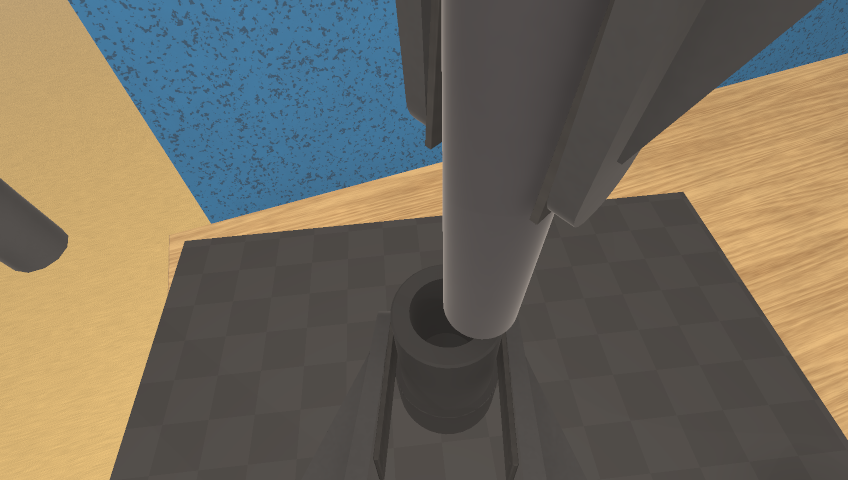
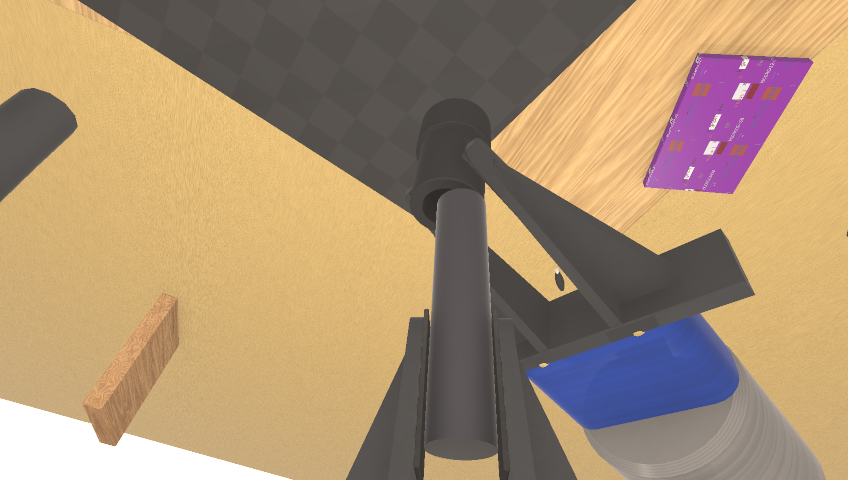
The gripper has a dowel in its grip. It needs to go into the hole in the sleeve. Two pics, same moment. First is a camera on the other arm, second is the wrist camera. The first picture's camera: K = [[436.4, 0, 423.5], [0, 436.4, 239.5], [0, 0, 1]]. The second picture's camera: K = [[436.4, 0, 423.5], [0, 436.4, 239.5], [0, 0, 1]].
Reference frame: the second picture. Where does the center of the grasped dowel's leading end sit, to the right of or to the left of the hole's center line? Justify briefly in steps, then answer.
Tip at (461, 206), hole at (446, 207)
Gap along the axis ≈ 3.5 mm
Pushed straight in, it lands at (462, 197)
Its miss has a component of 14.3 px to the right
Scale that way ≈ 3.7 px/mm
Offset = 14.3 / 3.7 = 3.9 mm
Answer: Right
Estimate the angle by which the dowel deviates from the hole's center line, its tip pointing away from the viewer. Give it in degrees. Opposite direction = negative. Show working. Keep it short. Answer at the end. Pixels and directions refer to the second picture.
If it were straight, the dowel would be seen about 41° from end-on
It's seen about 44° from end-on
Its back end leans 44 - 41 = 3° away from the viewer, so its tip points toward the viewer
Answer: -3
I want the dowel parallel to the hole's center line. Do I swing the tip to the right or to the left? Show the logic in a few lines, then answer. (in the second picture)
Tip at (461, 206)
50 mm back along its center line: (460, 394)
If it were straight, that would be at (446, 387)
The difference has a component of 15.6 px to the right
At about 5.45 px/mm, that's 15.6 / 5.45 = 2.9 mm
Its back end leans asin(2.9 / 50) = 3° that way, so its tip points to the left
Answer: Right
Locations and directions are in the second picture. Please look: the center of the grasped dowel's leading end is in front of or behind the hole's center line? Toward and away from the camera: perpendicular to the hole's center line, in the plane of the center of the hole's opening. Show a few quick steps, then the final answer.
The second picture: tip at (461, 206), hole at (446, 207)
The first picture: tip at (480, 303), hole at (447, 311)
Let g be the gap along the axis, d the offset away from the second picture's camera, and s the offset to the right in the second picture
s ≈ 3.9 mm
In the second picture it looks -0.8 mm out along the axis: 0.66 g + 0.75 d - 0.02 s = -0.8
In the first picture it looks 1.5 mm out along the axis: 0.46 g - 0.6 d - 0.66 s = 1.5
Solving: g = 3.5 mm, d = -4.1 mm
Answer: In front
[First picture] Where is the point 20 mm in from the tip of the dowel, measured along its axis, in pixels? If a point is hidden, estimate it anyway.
(491, 241)
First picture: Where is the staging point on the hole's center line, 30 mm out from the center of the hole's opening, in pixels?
(449, 197)
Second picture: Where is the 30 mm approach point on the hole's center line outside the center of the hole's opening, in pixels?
(436, 295)
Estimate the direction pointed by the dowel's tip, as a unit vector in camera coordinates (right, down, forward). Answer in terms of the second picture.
[0.06, -0.75, 0.66]
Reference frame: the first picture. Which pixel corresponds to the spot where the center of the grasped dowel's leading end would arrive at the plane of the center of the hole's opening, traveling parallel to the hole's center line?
(479, 312)
